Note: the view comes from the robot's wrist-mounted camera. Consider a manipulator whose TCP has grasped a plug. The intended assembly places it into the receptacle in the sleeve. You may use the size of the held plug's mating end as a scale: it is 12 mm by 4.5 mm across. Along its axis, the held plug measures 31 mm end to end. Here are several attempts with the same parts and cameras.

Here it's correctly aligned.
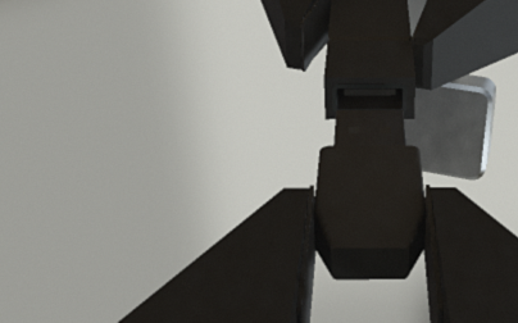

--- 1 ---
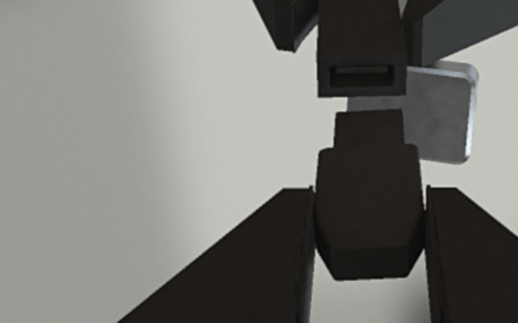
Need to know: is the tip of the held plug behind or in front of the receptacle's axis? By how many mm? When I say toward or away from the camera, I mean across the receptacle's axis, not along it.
Behind, 3 mm
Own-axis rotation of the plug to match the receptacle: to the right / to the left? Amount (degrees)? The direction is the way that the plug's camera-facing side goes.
Right, 3.5 degrees
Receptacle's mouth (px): (362, 76)

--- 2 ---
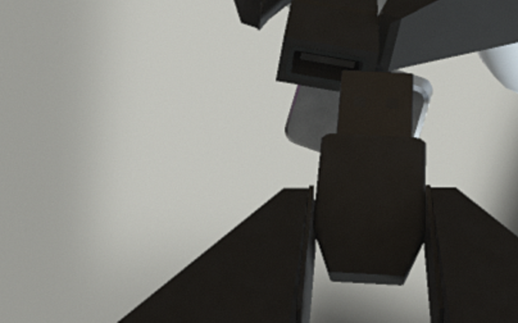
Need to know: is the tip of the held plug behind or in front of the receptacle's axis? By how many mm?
In front, 2 mm
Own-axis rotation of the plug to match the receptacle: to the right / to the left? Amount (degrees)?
Right, 11.6 degrees
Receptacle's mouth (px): (326, 67)

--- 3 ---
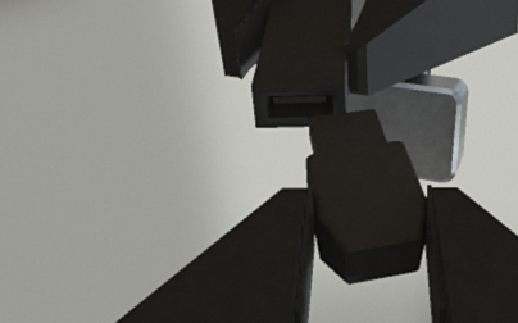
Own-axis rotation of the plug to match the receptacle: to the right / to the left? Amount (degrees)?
Left, 1.4 degrees
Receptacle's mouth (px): (299, 106)

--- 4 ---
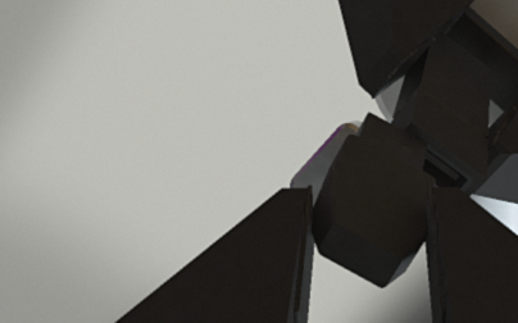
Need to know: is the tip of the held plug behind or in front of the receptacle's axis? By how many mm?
In front, 4 mm
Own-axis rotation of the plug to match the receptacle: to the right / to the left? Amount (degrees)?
Right, 9.4 degrees
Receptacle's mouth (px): (433, 168)

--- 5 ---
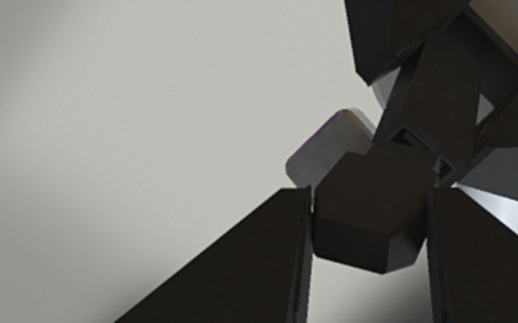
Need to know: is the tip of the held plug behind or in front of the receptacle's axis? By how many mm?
In front, 4 mm
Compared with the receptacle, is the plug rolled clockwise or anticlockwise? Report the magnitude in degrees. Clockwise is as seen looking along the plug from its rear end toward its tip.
Anticlockwise, 36.0 degrees
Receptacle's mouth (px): (420, 155)

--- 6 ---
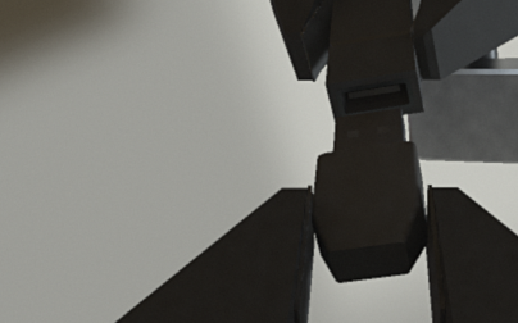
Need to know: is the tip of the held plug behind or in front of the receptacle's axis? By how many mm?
Behind, 1 mm
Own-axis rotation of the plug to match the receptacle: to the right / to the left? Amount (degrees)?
Left, 0.6 degrees
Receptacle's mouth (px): (375, 98)

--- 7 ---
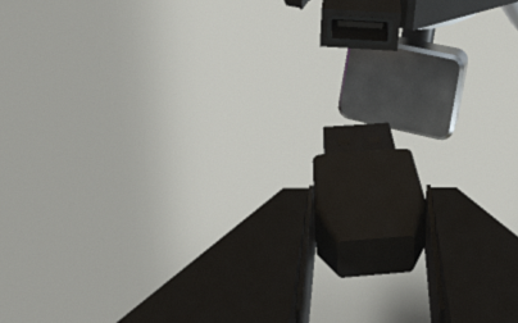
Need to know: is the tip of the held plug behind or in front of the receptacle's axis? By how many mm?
Behind, 5 mm
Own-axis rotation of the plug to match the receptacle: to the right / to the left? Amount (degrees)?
Right, 4.1 degrees
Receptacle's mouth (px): (359, 30)
